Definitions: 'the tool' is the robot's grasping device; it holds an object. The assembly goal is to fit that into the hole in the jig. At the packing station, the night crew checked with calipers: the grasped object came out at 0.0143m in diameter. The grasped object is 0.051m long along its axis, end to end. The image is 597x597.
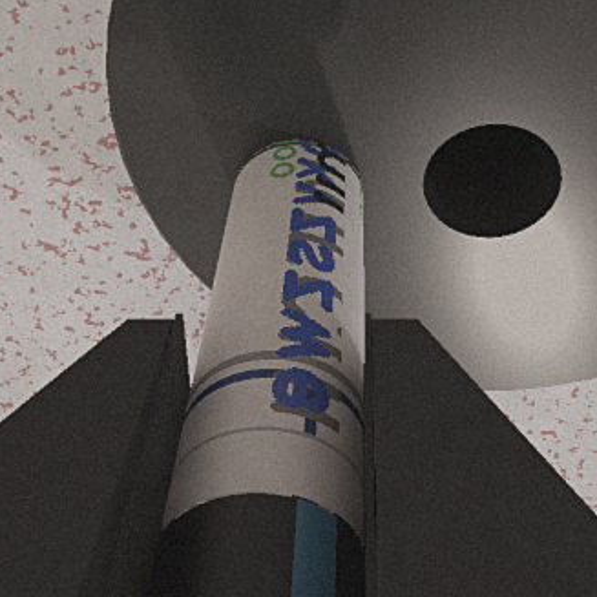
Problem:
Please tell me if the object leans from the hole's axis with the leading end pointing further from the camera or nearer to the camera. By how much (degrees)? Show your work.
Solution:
If it were straight, the object would be seen about 38° from end-on
It's seen about 38° from end-on
Its back end leans 38 - 38 = 0°
Final answer: 0°
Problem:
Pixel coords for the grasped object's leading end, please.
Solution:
(298, 191)
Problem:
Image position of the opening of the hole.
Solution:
(492, 182)
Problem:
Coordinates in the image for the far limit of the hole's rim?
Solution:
(492, 237)
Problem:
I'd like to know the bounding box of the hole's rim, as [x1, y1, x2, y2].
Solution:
[423, 124, 561, 237]
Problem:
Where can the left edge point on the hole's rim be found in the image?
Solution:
(422, 186)
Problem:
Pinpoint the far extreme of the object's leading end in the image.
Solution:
(304, 242)
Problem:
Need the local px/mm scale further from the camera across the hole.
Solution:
7.4
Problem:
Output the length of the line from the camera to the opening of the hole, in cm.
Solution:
9.8 cm
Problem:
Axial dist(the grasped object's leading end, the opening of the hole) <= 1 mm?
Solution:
Yes
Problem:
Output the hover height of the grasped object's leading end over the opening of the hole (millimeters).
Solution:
0.1
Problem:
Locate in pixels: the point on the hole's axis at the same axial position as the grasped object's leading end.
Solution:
(492, 183)
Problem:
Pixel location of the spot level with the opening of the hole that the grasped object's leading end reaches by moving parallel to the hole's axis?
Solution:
(299, 190)
